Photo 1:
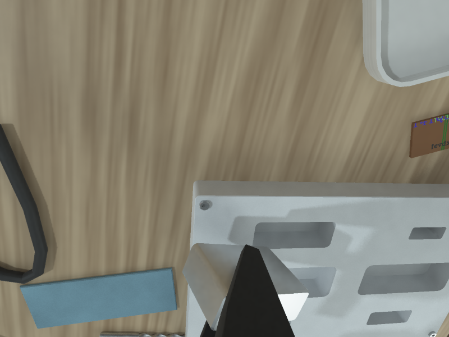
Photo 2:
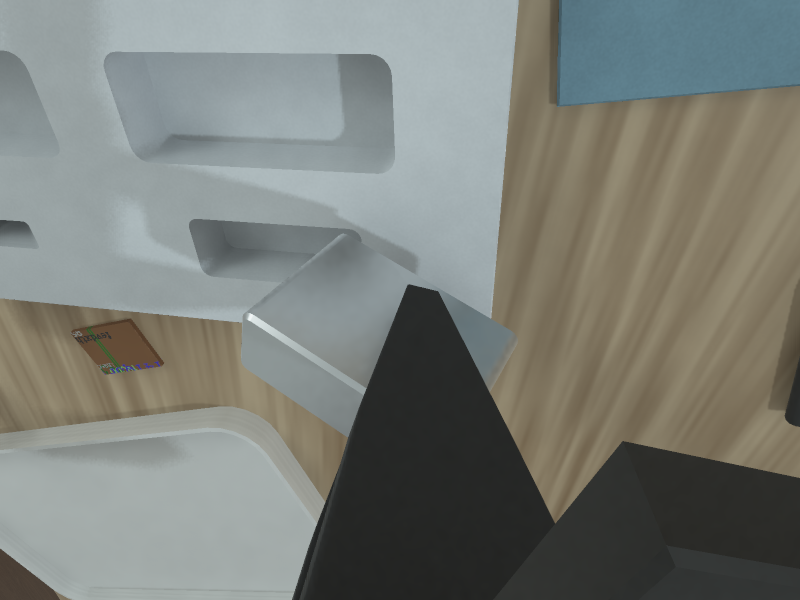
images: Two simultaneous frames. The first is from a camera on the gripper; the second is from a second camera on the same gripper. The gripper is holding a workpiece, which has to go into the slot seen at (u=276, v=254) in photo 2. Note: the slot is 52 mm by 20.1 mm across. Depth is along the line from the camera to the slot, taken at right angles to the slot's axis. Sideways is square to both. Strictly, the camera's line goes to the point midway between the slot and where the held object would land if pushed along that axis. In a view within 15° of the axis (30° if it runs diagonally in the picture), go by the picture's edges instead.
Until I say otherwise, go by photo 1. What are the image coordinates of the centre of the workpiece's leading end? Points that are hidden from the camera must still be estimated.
(227, 258)
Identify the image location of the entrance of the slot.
(294, 235)
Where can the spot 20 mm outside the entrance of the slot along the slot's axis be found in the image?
(306, 257)
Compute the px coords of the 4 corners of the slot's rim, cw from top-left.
(256, 222), (336, 221), (329, 247), (251, 249)
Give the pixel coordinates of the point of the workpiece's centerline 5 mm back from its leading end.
(232, 264)
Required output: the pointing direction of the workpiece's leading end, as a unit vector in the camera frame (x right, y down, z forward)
[-0.45, -0.39, 0.80]
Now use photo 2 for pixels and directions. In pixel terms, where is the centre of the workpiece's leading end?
(418, 305)
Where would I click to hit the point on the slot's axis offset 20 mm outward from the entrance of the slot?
(248, 294)
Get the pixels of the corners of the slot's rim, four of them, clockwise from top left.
(186, 218), (360, 229), (365, 289), (203, 275)
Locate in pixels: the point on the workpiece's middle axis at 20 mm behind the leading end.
(377, 354)
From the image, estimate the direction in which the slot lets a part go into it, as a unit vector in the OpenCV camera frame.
[0.19, -0.59, 0.79]
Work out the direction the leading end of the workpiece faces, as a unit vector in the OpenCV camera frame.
[0.49, -0.55, 0.68]
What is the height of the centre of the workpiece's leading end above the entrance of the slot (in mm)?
18.5
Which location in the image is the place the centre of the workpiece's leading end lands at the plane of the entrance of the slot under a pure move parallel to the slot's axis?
(429, 265)
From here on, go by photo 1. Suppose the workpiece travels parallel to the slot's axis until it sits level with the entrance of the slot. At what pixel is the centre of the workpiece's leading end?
(223, 237)
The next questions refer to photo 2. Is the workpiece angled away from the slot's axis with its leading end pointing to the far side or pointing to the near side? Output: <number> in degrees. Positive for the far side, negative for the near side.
-9.5
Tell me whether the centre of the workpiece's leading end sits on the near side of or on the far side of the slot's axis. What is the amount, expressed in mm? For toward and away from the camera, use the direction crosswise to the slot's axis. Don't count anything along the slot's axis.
20.2 mm to the near side
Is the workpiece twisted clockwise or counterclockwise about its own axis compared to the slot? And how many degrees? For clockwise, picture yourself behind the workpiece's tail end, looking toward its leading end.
18.2° clockwise
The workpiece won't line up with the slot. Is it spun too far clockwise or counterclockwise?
It's spun 18.2° too far clockwise.
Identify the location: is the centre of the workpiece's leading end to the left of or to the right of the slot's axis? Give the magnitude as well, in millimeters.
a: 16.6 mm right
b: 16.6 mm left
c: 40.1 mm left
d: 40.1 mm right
d
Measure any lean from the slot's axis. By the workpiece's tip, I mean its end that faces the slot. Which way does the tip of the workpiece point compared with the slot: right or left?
Right
